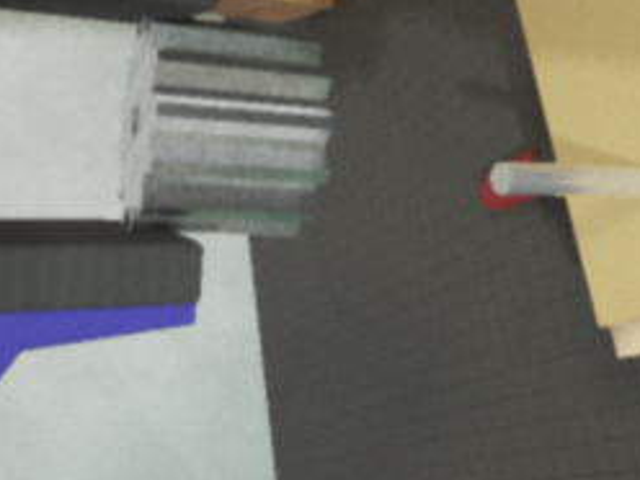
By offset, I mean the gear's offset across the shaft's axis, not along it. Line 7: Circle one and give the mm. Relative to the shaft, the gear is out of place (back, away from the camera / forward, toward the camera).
Forward, toward the camera, 4.7 mm

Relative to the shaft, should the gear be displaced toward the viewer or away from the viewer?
Away from the viewer

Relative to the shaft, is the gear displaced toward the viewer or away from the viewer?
Toward the viewer

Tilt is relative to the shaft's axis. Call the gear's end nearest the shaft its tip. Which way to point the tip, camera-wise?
Away from the camera.

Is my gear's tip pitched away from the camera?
No.

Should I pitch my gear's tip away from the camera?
Yes.

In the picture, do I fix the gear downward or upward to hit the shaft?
Fix it downward in the picture.

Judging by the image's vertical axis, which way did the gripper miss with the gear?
Up
